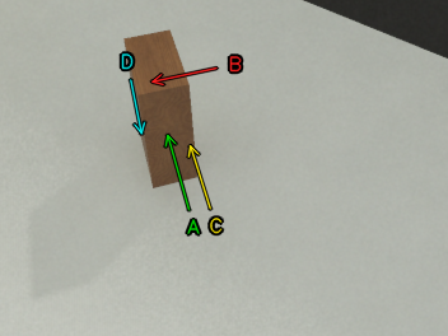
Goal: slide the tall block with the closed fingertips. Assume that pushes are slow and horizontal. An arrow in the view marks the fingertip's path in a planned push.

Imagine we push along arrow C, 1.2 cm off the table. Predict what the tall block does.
It slides, and turns counterclockwise by about 35° (seen from above).
